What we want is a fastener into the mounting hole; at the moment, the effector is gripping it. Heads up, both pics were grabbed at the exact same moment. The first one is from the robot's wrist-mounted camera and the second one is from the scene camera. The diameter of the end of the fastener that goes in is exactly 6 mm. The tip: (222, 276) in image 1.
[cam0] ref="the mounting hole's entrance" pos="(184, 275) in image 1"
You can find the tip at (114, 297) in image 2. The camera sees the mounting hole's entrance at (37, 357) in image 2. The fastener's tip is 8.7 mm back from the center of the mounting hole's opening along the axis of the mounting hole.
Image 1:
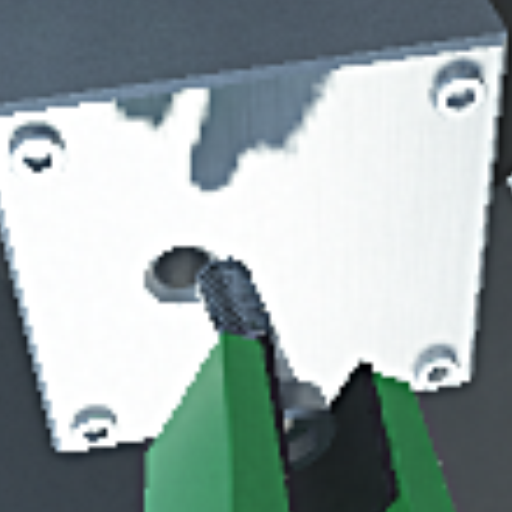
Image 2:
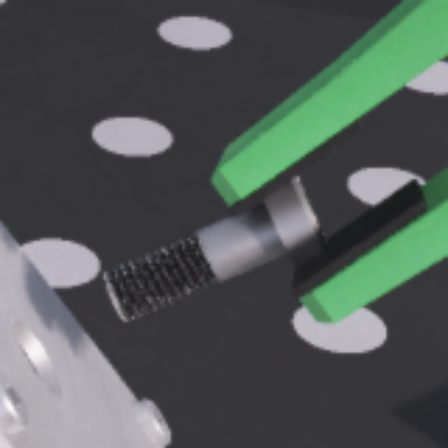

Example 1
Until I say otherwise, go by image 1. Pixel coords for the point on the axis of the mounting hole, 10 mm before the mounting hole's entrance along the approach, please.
(197, 340)
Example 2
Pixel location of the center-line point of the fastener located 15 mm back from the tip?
(266, 383)
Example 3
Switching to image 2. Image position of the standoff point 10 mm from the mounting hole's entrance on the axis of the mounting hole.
(120, 309)
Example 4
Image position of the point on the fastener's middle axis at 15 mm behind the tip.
(245, 241)
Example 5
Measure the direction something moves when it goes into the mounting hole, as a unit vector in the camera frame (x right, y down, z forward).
[-0.83, 0.52, 0.22]
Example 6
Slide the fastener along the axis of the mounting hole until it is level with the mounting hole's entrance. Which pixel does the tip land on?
(44, 338)
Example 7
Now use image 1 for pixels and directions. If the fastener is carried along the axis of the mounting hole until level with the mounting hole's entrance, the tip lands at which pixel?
(209, 221)
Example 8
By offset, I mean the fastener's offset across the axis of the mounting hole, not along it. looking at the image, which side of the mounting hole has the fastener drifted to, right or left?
right
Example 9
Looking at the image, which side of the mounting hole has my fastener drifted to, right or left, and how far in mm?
Right, 4.0 mm
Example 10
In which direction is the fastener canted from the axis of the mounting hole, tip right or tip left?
Left
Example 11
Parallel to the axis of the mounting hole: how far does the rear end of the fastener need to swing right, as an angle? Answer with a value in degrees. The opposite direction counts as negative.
-7
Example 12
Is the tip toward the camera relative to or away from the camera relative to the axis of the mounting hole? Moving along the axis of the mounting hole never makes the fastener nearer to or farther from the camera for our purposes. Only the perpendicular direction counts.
Toward
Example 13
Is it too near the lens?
Yes
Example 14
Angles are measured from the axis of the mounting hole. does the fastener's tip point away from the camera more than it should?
no
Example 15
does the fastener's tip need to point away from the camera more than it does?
yes
